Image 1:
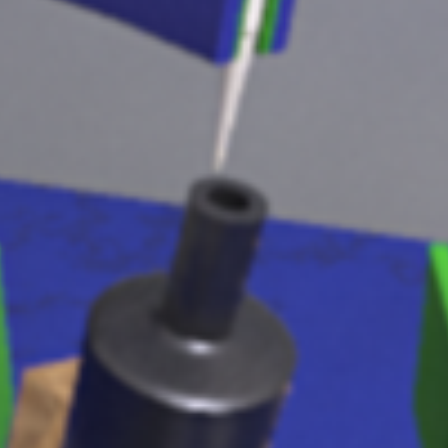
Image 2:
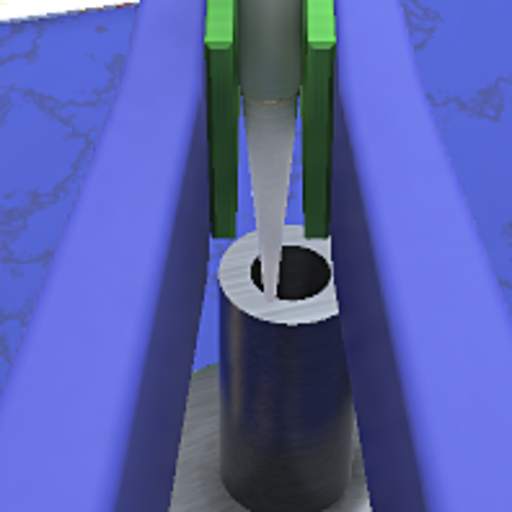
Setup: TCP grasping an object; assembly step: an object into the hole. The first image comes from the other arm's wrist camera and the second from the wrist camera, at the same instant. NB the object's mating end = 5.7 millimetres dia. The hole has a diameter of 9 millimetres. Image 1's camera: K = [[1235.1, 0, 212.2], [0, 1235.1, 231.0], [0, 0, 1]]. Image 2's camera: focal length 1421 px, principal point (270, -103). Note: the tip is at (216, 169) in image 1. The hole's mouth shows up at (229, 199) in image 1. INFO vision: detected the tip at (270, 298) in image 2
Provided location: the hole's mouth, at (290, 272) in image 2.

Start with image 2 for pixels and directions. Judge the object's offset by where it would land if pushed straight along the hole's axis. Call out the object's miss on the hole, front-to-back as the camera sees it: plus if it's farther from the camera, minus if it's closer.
-6.7 mm
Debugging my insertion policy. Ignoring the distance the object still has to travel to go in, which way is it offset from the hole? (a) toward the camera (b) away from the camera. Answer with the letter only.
a
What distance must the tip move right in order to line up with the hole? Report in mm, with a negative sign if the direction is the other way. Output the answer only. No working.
2.2
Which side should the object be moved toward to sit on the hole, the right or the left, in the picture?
right
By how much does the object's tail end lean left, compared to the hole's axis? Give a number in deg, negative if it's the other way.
1
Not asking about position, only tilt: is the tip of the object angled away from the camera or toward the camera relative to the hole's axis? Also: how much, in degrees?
Away, 6°
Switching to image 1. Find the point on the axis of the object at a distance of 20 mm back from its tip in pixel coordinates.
(232, 74)
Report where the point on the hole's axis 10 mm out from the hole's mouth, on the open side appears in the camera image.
(240, 154)
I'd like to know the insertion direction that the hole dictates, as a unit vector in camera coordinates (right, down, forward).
[-0.21, 0.82, 0.53]
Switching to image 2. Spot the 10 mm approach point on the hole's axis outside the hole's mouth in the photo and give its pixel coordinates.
(292, 200)
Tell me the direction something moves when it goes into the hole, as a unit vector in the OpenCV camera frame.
[-0.02, 0.89, 0.45]
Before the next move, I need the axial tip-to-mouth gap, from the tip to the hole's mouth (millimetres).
2.3 mm
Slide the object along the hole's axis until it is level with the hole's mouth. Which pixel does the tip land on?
(269, 314)
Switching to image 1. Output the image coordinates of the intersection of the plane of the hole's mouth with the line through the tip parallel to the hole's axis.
(213, 179)
